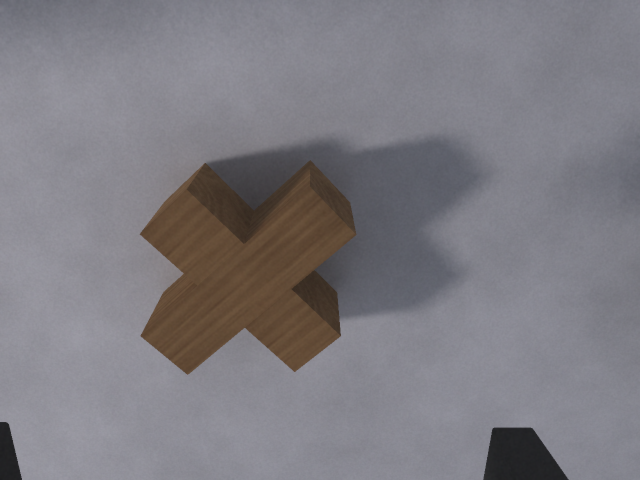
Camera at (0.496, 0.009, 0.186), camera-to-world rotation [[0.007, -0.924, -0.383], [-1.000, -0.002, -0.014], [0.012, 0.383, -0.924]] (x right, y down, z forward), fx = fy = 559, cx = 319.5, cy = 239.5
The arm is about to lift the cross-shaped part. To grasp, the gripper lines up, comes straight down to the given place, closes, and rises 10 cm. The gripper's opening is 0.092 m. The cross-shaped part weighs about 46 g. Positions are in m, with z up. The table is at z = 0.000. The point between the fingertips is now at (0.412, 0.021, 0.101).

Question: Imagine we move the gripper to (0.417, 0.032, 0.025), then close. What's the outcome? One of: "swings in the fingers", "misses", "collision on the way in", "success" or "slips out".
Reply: success

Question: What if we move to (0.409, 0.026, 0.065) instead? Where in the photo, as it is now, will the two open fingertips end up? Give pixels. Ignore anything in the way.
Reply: (65, 365) and (422, 370)
